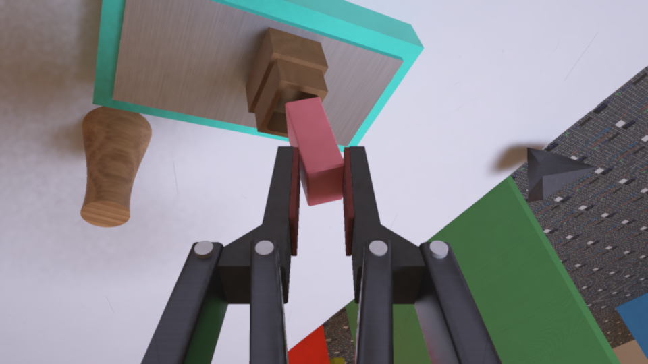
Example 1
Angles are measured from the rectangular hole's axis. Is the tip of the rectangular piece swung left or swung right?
It's swung left.
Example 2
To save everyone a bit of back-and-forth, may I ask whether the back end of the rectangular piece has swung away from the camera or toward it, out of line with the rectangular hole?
Away
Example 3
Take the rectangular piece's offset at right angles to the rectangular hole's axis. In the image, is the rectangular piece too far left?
No
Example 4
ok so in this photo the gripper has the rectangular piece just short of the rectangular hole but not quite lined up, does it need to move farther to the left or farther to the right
farther to the left
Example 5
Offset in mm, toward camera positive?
4.7 mm
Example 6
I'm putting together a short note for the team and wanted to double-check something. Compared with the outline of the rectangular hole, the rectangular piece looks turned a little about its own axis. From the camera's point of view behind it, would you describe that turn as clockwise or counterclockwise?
Counterclockwise
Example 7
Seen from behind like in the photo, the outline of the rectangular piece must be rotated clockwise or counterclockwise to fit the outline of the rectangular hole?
clockwise
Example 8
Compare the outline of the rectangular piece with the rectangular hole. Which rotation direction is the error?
Counterclockwise
